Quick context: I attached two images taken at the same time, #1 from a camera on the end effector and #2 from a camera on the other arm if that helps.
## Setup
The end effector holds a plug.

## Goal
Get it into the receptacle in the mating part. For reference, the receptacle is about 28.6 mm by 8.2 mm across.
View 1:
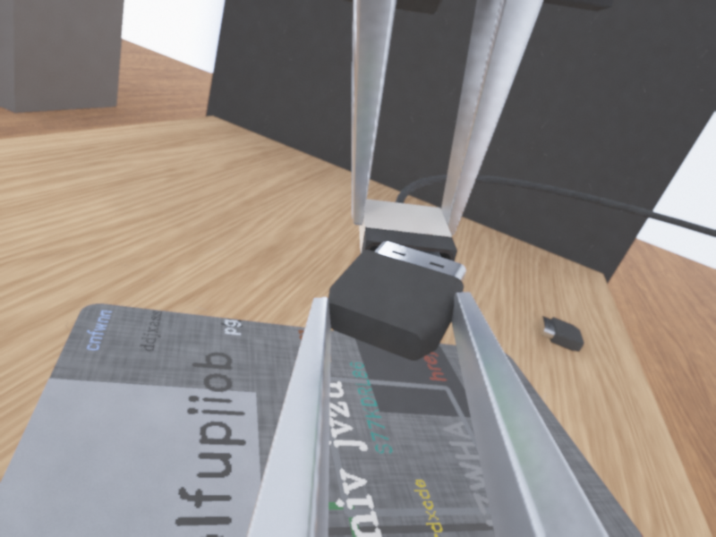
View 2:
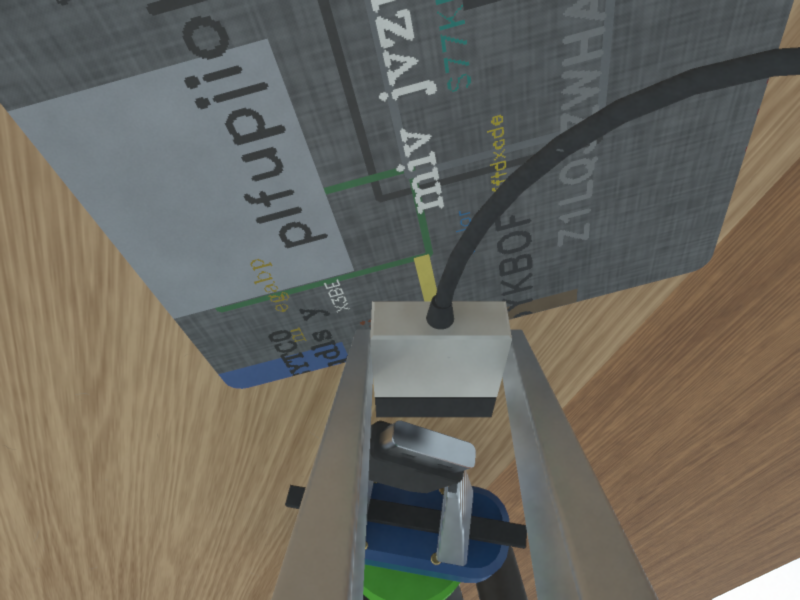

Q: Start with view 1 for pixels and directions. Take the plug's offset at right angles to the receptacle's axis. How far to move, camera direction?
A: 6.1 mm away from the camera.
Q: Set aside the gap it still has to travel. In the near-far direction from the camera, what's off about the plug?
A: It's too near the camera.
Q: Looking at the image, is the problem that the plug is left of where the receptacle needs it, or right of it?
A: It's right of it.
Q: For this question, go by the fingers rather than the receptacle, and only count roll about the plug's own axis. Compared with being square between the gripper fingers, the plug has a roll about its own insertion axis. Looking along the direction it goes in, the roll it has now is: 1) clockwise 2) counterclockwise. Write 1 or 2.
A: 1
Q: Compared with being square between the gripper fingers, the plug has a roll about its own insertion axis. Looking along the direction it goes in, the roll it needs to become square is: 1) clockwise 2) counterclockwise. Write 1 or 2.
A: 2
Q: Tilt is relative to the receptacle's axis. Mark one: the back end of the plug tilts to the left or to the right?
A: left
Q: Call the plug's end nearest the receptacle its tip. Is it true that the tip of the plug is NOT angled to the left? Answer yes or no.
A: yes
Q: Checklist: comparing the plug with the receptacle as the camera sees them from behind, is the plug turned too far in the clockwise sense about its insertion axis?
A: No
